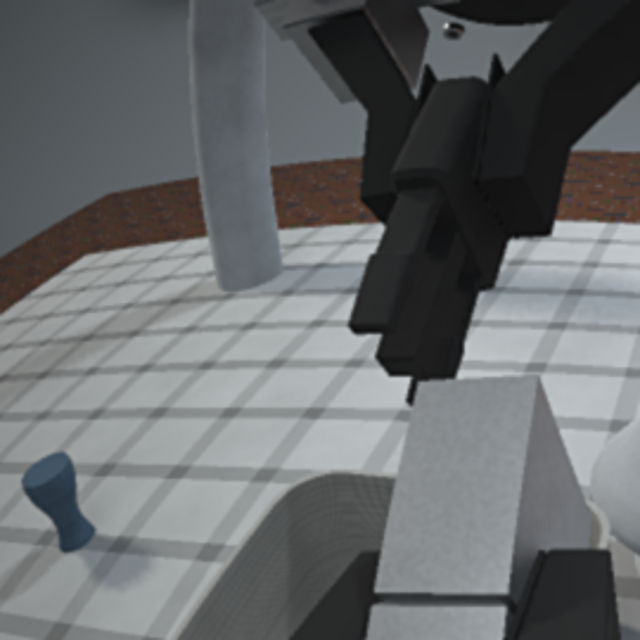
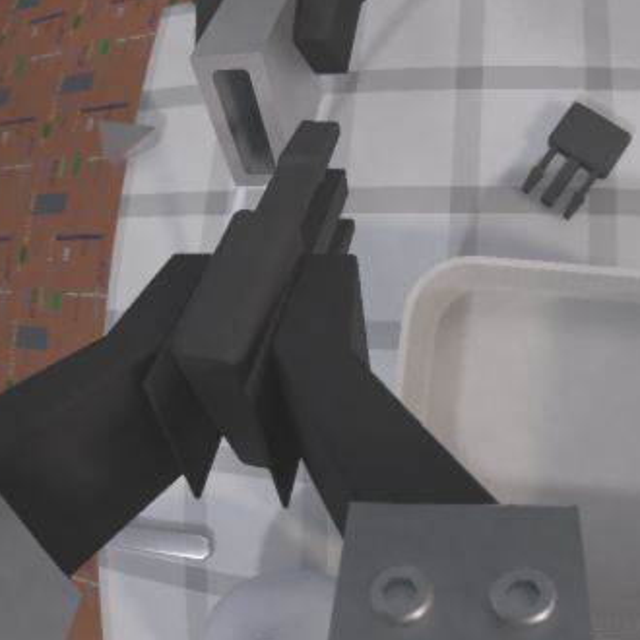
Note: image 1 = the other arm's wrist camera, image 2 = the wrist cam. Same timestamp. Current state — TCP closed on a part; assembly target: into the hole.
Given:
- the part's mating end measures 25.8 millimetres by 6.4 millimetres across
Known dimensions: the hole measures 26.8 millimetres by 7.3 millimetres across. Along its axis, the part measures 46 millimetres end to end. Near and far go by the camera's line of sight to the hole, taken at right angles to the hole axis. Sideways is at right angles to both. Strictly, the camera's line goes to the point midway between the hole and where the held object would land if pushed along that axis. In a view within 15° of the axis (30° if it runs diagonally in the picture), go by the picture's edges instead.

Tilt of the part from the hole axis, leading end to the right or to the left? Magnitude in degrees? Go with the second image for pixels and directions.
Right, 7 degrees
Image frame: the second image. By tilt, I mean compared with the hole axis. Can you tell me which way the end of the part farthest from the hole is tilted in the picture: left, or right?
Left
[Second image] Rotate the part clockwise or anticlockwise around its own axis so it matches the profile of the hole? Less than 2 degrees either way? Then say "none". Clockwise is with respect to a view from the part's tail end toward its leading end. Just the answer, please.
none
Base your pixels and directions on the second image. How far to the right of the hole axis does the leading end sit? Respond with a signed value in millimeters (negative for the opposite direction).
17.2
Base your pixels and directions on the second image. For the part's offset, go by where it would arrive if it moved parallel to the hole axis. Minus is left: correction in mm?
-17.2 mm
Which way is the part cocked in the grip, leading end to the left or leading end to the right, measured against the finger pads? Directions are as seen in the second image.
Right
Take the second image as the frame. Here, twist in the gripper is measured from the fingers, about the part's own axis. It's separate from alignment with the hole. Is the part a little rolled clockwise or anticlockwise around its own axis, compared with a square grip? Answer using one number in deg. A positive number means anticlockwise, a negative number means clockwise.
0
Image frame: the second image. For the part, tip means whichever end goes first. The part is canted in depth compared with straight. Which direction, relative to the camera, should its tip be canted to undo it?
Toward the camera
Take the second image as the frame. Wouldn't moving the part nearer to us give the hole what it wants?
No
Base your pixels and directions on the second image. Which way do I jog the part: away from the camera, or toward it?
away
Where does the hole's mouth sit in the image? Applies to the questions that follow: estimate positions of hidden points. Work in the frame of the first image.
(515, 456)
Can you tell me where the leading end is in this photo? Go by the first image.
(400, 369)
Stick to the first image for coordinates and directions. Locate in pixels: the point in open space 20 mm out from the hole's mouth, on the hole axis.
(536, 333)
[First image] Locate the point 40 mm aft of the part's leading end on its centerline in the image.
(473, 164)
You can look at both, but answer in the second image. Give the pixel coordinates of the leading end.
(329, 178)
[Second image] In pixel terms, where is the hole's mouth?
(246, 125)
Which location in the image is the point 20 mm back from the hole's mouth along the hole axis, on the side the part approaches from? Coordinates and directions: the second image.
(217, 204)
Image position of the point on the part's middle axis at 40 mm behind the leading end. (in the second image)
(251, 380)
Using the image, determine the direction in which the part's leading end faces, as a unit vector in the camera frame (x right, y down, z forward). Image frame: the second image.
[0.11, -0.75, 0.66]
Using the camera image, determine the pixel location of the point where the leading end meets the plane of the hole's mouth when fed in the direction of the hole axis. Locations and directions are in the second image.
(343, 120)
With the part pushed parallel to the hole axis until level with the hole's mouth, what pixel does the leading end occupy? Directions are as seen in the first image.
(376, 460)
